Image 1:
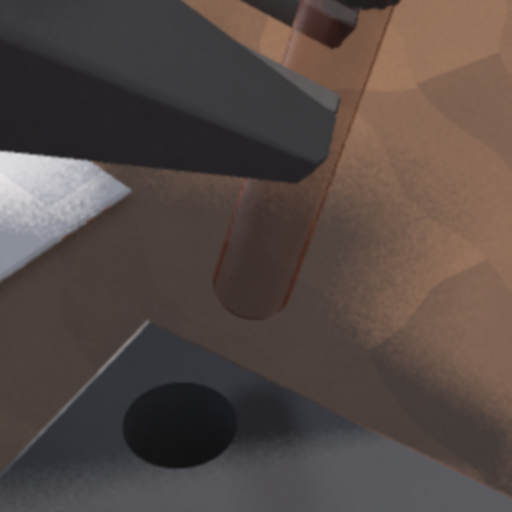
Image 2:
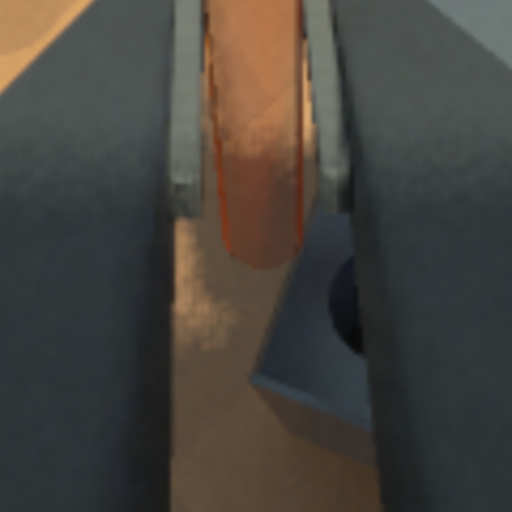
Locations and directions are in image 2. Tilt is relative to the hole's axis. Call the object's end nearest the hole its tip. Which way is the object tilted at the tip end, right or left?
Left
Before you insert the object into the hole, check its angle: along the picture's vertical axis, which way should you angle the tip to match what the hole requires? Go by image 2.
Up
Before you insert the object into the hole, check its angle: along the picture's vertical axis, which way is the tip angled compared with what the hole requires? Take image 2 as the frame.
Down
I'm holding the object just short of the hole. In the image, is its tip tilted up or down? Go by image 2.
Down
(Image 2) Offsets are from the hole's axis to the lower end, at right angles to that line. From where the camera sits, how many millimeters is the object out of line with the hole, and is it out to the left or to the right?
12.3 mm, to the left
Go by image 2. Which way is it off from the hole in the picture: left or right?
Left
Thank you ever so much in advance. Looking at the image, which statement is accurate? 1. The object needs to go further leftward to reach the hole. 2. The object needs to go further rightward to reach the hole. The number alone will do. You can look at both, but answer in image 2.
2
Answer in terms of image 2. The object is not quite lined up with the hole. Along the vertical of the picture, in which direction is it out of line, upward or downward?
Upward
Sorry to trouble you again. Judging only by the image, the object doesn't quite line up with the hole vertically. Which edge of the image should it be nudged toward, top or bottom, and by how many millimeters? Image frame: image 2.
Bottom, 5.5 mm
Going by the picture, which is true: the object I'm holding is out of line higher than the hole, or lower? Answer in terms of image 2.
higher
